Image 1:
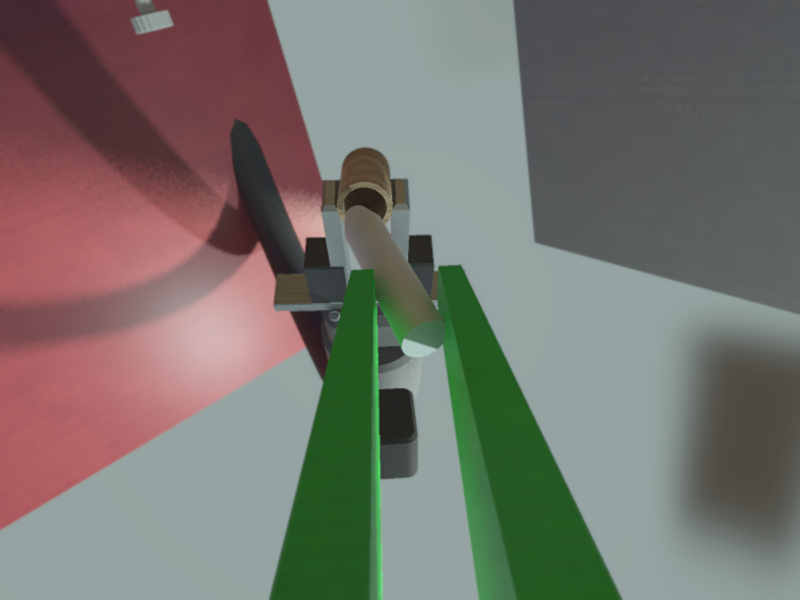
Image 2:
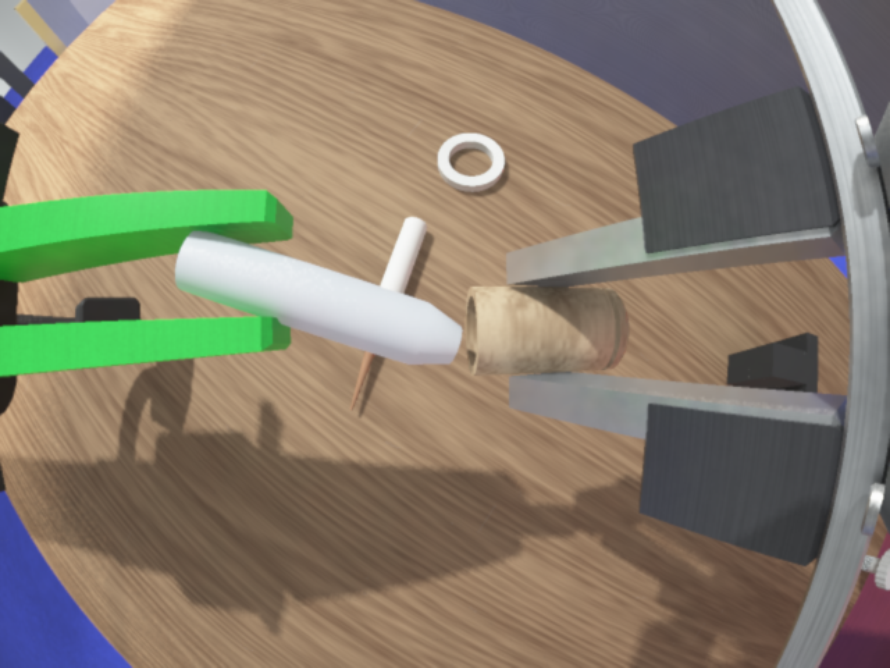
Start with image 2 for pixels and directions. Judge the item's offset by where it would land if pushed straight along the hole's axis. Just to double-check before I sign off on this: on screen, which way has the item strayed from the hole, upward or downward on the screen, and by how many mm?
Downward, 2.8 mm
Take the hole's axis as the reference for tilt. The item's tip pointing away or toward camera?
away
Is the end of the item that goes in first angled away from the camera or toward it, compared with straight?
away
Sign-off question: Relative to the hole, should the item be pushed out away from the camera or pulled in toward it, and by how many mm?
Out away from the camera, 1.0 mm
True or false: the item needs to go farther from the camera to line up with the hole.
True
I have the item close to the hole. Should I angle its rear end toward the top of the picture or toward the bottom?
Bottom
